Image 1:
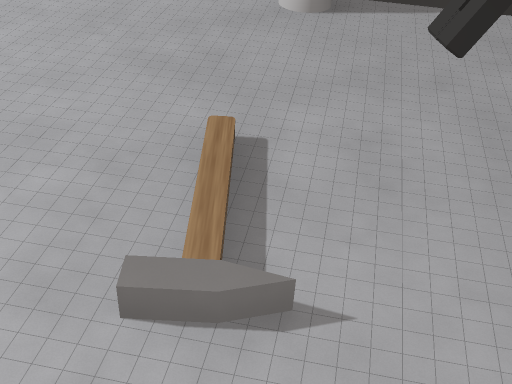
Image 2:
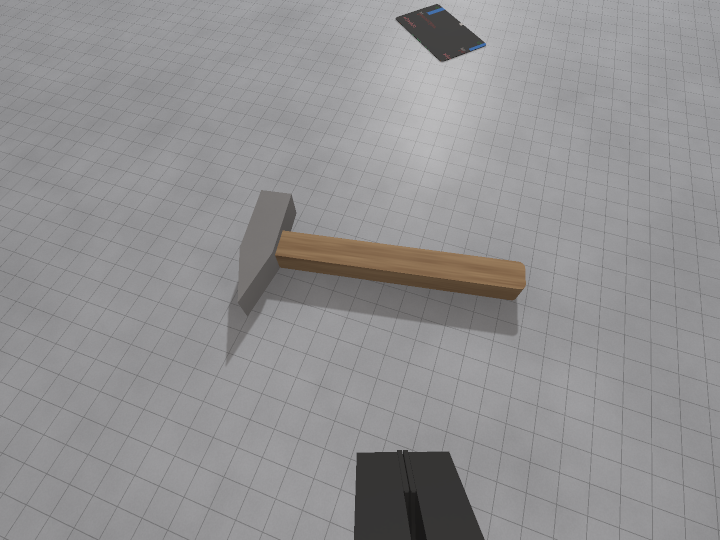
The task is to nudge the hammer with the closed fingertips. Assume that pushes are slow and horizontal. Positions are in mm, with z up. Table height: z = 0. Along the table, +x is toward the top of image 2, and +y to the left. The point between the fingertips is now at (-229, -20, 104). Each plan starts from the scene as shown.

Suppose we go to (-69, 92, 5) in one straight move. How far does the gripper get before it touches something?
About 176 mm

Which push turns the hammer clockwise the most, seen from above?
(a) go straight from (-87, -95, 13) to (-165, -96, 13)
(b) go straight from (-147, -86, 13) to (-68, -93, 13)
(a)

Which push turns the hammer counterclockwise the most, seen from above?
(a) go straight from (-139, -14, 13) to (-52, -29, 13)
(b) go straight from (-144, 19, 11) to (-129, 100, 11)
(a)
